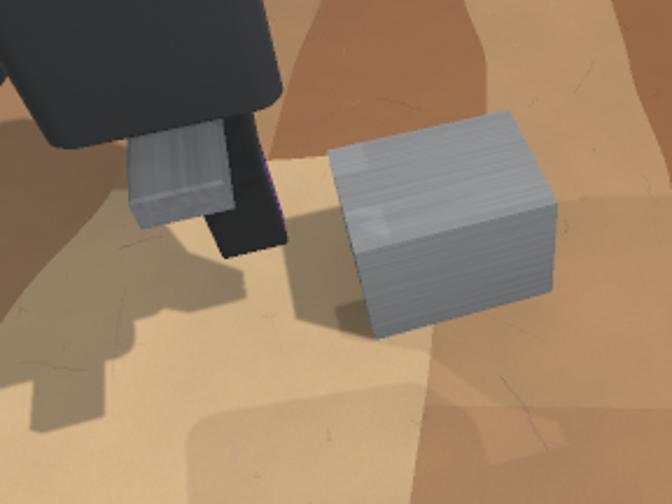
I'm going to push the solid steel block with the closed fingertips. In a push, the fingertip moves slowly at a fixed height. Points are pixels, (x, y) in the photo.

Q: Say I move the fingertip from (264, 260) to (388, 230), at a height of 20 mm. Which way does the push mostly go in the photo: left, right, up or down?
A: right

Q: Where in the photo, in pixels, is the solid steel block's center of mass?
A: (443, 223)

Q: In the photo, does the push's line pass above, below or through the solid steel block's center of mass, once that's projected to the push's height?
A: Through it

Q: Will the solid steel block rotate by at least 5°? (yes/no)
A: no
